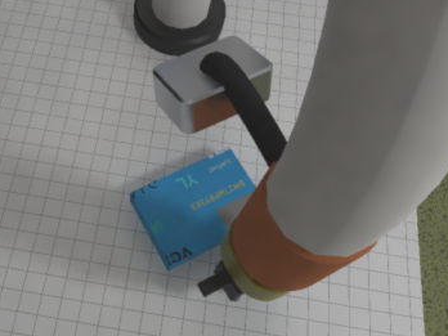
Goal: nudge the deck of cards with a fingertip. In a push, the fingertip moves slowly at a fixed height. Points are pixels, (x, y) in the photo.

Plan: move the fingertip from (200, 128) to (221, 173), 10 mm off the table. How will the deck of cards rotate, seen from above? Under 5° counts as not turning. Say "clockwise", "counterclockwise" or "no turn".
clockwise
